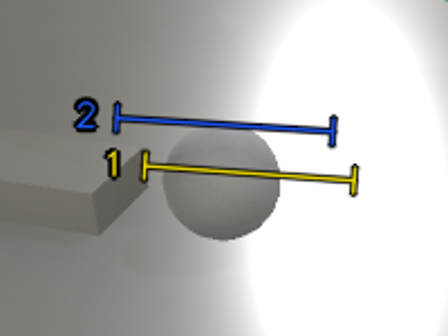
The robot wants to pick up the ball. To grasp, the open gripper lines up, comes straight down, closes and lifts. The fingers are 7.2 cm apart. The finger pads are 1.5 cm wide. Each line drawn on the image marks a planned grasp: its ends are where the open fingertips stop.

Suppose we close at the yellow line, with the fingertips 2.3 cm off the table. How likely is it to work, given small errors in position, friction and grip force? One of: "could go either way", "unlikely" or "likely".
likely
